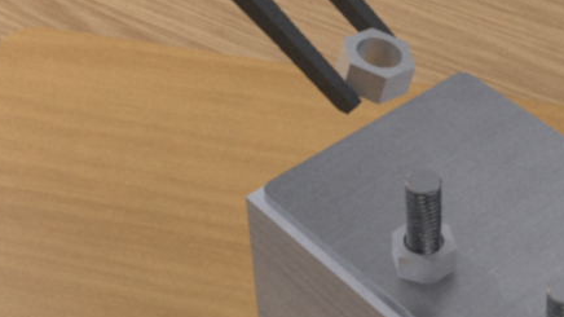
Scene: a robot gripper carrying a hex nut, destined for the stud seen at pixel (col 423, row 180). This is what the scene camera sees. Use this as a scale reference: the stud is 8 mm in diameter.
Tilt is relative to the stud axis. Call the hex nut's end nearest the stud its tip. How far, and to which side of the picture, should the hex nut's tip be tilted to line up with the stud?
15° to the right
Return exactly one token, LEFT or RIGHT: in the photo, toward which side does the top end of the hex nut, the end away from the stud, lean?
RIGHT
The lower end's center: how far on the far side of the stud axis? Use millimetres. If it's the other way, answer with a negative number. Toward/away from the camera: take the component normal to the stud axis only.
-10.5
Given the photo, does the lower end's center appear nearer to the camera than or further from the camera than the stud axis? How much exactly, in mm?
Nearer, 10.5 mm
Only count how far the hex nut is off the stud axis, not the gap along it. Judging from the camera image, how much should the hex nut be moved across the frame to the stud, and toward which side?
10.2 mm toward the right
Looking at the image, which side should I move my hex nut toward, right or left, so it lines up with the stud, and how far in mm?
Right, 10.2 mm
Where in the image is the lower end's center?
(371, 79)
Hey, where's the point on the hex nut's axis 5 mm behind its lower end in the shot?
(377, 59)
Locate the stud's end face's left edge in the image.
(405, 180)
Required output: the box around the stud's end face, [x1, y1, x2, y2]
[405, 168, 441, 193]
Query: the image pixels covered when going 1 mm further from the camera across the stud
3.2
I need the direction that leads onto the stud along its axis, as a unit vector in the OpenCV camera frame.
[0.05, 0.79, 0.61]
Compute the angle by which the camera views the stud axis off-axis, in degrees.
47°
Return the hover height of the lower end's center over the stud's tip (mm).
36.1 mm
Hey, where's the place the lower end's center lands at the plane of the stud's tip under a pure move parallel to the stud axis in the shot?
(375, 215)
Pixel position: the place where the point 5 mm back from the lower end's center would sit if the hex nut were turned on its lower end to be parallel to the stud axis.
(370, 59)
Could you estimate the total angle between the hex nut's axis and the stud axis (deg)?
15°
